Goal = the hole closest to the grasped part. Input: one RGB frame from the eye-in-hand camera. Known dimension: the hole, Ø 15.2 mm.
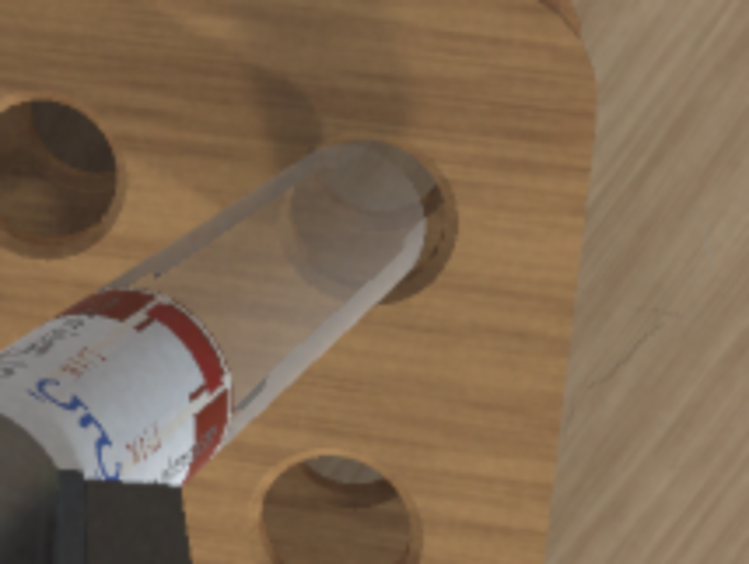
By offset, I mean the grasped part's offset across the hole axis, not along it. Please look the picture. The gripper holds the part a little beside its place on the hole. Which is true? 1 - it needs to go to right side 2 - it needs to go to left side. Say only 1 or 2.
1
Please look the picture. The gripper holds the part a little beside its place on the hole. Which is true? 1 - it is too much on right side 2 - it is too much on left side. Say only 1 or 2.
2
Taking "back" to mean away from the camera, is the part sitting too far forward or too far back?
too far forward
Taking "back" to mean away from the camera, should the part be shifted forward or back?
back
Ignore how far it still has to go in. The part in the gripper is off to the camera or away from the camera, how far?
To the camera, 1 mm.
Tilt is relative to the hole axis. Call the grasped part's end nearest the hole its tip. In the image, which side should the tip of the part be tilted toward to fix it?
Left
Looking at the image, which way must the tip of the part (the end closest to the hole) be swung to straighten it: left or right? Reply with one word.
left
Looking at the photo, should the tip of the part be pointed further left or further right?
It should be pointed further left.
